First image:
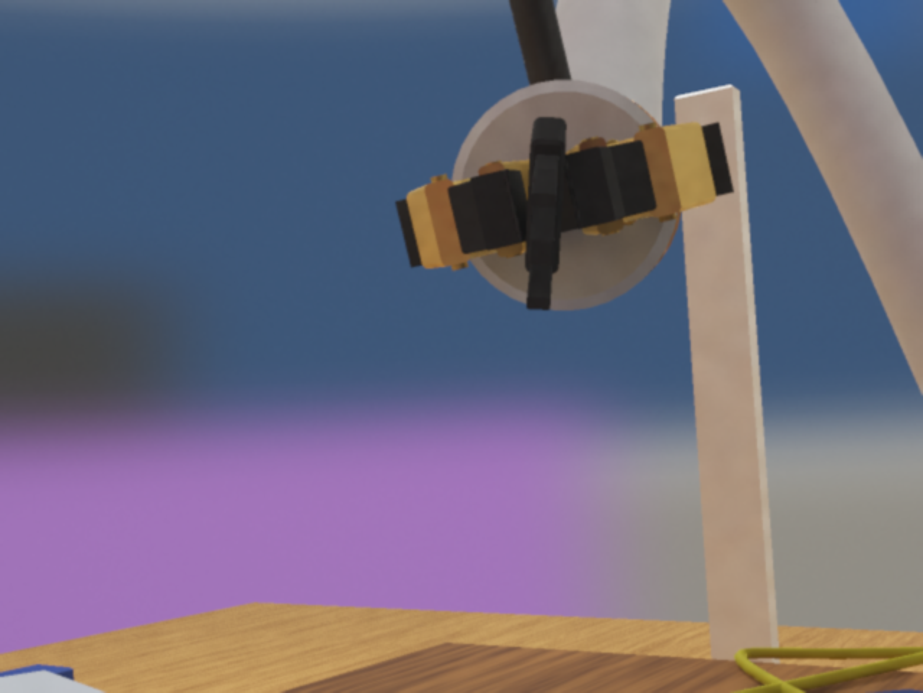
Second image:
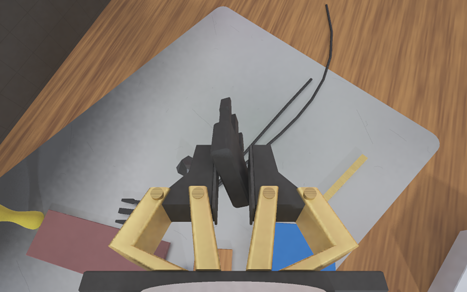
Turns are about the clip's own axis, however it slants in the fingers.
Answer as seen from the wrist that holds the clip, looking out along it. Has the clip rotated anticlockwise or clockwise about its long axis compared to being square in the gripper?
anticlockwise
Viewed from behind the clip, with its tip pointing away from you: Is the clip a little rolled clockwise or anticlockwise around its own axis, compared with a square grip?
anticlockwise
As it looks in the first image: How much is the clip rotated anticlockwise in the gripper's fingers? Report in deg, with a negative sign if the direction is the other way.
-16.8
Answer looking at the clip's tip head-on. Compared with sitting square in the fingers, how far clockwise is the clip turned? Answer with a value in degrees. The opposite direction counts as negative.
16.8
